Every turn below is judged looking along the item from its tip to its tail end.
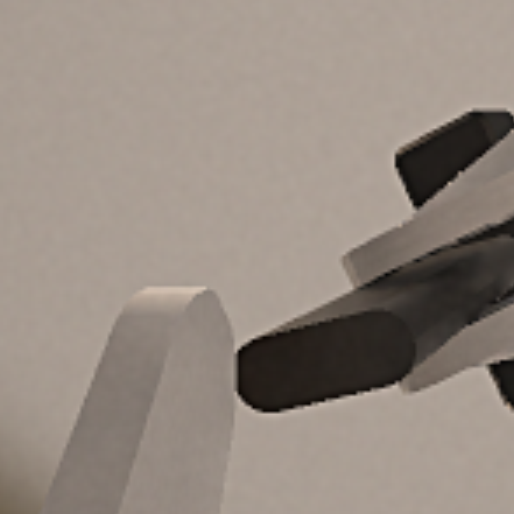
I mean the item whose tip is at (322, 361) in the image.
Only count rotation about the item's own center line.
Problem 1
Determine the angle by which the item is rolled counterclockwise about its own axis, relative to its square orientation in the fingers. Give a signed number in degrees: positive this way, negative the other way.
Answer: -12
